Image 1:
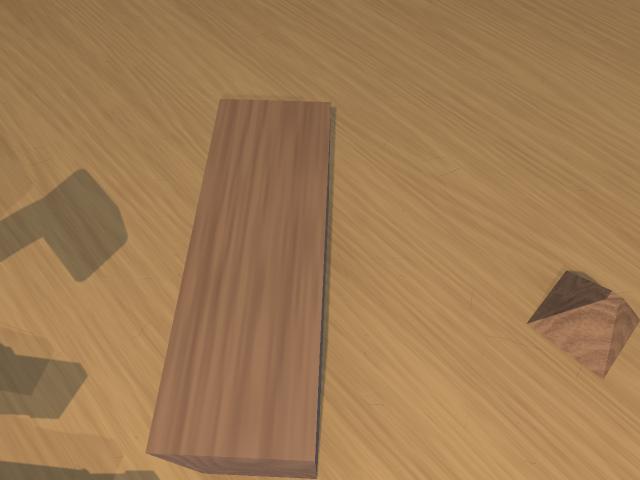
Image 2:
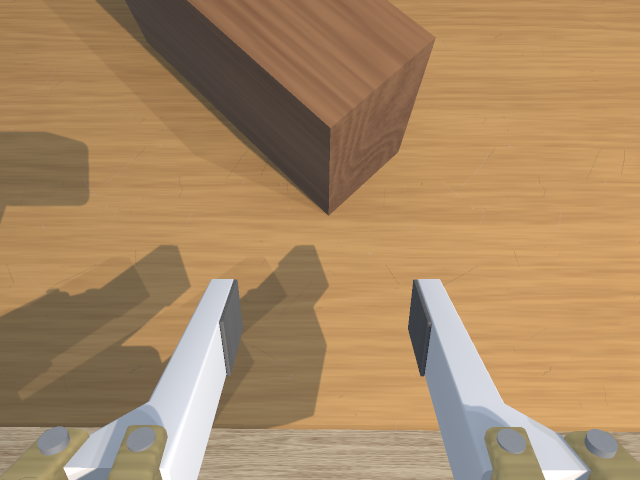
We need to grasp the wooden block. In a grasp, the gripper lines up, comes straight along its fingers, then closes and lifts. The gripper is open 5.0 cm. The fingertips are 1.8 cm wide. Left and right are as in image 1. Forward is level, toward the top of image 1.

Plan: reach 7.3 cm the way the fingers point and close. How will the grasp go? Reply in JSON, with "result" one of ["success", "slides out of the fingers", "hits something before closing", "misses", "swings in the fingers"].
{"result": "slides out of the fingers"}
